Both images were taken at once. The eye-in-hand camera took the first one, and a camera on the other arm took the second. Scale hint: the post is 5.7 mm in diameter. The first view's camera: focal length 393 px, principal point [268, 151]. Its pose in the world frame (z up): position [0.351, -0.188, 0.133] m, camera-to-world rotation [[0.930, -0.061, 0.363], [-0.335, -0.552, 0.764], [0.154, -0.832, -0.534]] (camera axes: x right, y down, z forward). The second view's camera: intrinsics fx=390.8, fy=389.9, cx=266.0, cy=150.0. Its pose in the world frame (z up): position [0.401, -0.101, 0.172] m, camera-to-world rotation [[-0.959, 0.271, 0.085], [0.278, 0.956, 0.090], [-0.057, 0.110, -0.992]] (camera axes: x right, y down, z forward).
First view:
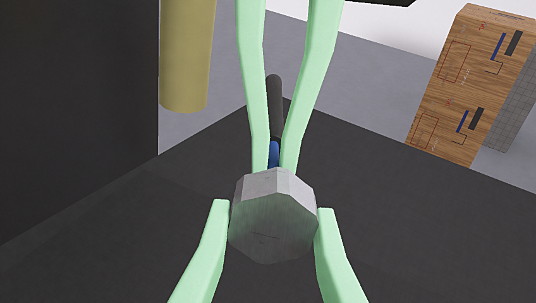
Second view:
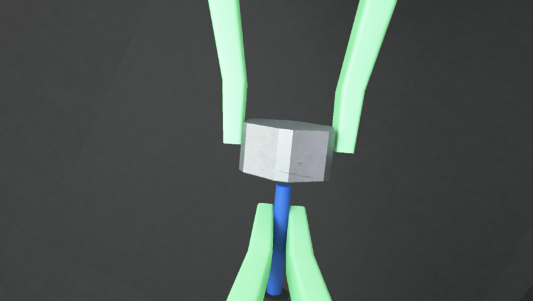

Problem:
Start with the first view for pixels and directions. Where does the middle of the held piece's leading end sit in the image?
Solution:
[272, 202]
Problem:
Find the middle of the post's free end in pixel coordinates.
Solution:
[272, 194]
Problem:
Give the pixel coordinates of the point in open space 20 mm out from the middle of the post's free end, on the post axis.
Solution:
[272, 226]
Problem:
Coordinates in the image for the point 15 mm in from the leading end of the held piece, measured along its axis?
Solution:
[272, 226]
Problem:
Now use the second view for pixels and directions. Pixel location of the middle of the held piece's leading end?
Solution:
[285, 171]
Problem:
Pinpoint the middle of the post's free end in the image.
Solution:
[283, 184]
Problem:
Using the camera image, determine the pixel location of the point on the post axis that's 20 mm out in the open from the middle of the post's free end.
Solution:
[288, 130]
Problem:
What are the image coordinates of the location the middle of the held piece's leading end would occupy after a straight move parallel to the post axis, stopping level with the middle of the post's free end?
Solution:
[283, 184]
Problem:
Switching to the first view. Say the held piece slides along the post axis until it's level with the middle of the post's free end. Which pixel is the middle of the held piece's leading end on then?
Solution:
[272, 194]
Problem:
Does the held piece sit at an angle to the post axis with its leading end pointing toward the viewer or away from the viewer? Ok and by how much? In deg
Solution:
away, 0.1°
